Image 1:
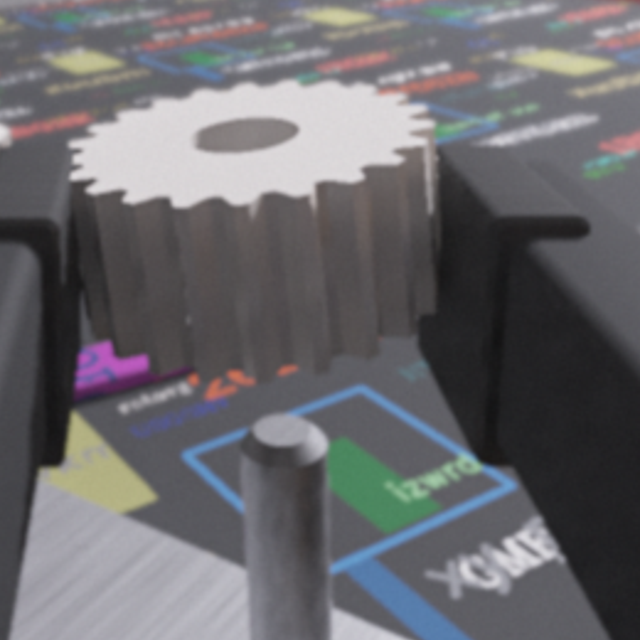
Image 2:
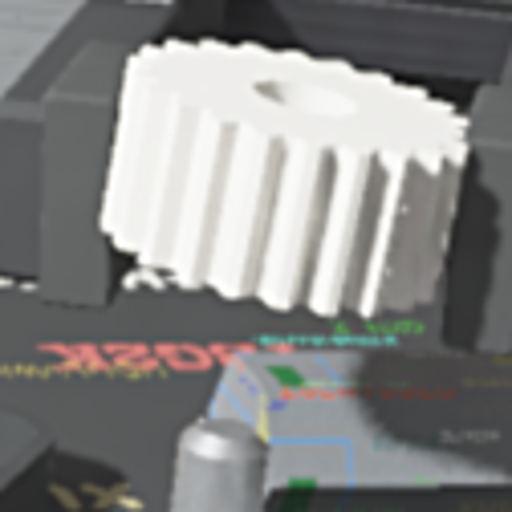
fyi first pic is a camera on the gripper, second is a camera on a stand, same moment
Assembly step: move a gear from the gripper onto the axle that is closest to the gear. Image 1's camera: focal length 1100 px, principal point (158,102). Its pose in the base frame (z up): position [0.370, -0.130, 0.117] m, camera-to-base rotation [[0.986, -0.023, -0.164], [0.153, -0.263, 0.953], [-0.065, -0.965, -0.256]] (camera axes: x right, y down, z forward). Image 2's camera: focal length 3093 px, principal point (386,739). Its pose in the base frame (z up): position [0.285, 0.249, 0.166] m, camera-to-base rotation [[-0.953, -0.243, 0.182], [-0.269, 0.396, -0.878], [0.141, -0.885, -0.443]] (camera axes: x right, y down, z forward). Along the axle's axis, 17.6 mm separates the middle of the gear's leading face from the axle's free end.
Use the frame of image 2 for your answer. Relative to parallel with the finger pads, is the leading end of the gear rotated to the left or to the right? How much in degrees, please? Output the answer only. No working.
8° left
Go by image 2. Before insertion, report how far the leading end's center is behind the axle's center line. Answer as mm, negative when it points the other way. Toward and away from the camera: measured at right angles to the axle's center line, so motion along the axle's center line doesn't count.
4
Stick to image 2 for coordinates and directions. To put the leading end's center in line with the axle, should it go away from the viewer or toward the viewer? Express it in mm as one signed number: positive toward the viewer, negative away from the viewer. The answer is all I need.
4
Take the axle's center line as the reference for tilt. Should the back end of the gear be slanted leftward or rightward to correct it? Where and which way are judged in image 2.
It should be slanted leftward.
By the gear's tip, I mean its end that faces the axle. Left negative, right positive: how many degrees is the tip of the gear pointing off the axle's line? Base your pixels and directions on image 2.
-4°
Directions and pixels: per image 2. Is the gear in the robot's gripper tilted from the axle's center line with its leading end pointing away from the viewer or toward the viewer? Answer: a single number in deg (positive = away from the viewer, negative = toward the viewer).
-1
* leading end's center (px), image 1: (262,289)
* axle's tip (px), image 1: (282,429)
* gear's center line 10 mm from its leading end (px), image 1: (250,191)
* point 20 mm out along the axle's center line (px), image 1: (275,248)
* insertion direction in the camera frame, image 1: [0.07, 0.96, 0.26]
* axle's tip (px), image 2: (226,428)
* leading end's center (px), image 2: (272,251)
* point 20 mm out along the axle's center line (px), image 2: (251,236)
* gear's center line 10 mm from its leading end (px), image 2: (292,153)
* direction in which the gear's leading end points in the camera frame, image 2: [-0.21, 0.88, 0.43]
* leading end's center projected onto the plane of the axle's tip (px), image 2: (250,418)
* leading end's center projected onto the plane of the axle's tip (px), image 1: (269,452)
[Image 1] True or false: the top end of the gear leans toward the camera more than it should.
True
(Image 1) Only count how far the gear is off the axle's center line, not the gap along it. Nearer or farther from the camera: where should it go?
farther
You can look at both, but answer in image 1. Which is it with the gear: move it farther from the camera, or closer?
Move it farther from the camera, 4 mm.
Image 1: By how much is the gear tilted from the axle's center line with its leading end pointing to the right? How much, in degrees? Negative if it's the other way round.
4
